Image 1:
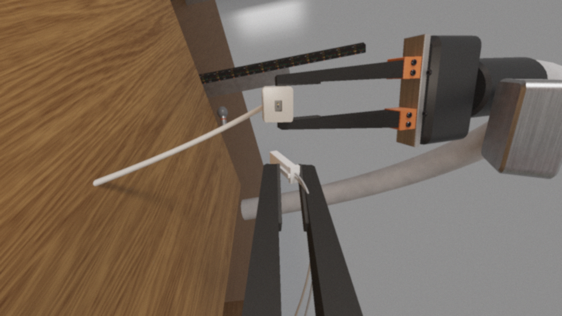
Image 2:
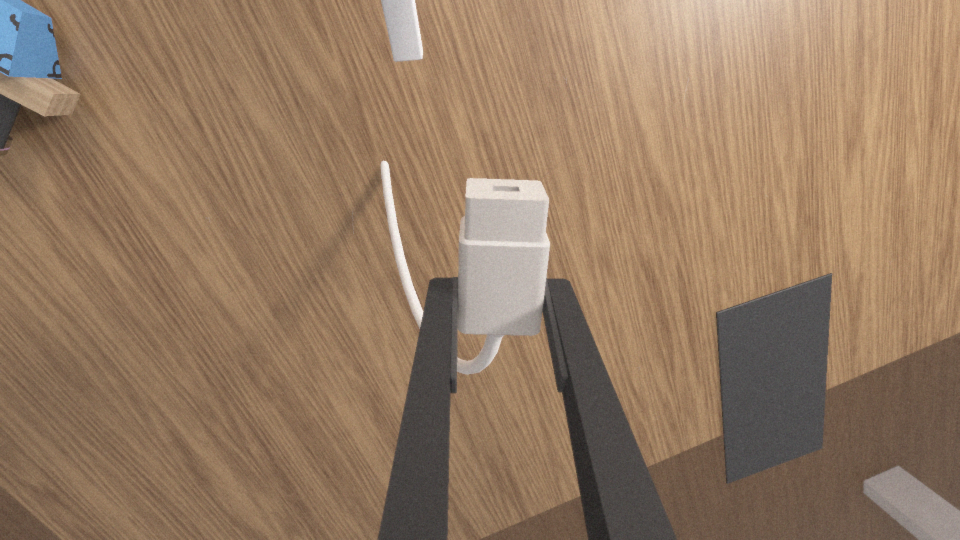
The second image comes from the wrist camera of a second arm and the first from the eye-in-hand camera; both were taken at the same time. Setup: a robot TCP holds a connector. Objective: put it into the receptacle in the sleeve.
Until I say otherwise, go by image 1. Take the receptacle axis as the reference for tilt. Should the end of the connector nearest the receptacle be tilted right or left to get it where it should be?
right
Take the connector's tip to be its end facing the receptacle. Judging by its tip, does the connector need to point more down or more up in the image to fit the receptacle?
down
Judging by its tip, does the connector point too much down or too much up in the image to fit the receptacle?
up
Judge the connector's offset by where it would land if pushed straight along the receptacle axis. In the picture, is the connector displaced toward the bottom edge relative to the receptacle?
Yes
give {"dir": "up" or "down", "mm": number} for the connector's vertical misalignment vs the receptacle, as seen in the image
{"dir": "down", "mm": 25.6}
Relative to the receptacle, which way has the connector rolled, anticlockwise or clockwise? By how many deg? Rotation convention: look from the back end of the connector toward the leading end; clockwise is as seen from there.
anticlockwise, 2°
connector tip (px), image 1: [273, 156]
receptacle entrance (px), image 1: [278, 106]
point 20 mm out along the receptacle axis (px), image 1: [279, 108]
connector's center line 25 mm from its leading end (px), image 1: [294, 174]
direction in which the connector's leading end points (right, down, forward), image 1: [-0.43, -0.33, 0.84]
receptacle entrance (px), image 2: [505, 188]
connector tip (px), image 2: [408, 57]
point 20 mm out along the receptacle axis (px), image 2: [510, 110]
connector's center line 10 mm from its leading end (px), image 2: [400, 13]
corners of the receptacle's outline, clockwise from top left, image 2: [491, 185], [518, 186], [520, 191], [492, 190]
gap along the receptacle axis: 30.9 mm
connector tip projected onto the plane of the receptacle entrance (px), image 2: [412, 180]
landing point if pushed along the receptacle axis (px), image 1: [272, 144]
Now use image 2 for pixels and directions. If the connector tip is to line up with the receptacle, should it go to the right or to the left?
right
